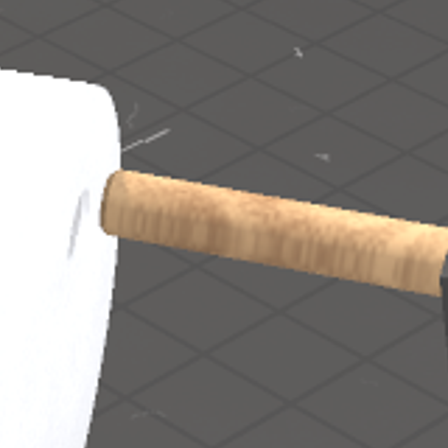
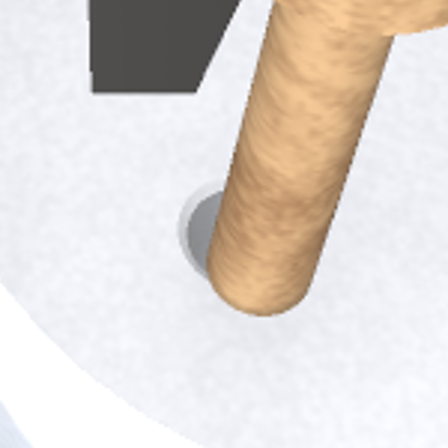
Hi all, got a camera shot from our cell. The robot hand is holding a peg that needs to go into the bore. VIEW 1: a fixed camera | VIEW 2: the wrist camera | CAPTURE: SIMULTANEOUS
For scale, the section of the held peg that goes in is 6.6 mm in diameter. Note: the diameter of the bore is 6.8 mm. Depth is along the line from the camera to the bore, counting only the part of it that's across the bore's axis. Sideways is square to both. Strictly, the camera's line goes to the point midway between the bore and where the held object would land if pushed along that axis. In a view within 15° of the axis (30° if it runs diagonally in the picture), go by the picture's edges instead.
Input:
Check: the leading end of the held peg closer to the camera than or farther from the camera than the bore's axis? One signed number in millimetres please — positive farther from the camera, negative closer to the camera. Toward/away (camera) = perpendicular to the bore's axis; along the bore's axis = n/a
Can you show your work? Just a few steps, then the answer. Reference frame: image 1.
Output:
Image 1: tip at (105,200), bore at (79,228)
Image 2: tip at (257,272), bore at (241,232)
Let g be the gap along the axis, d the offset away from image 1's camera, and s the offset downward in image 1
s ≈ -3.1 mm
In image 1 it looks 2.0 mm out along the axis: 0.98 g + 0.18 d = 2.0
In image 2 it looks 1.7 mm across the axis (right is positive): -0.98 d + 0.18 s = 1.7
Solving: g = 2.5 mm, d = -2.3 mm
Answer: -2.3
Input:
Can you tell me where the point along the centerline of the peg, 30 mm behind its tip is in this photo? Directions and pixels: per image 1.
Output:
(409,256)
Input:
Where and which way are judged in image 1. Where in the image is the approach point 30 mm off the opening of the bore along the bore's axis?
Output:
(379,281)
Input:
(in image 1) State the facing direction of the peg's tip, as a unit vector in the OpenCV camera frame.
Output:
[-0.94, -0.20, 0.27]
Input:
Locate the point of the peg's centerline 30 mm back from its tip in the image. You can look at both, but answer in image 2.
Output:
(330,29)
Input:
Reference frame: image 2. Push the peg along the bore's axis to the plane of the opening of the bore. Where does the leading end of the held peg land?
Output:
(252,288)
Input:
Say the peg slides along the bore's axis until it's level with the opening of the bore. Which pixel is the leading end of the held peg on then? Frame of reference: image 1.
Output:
(81,196)
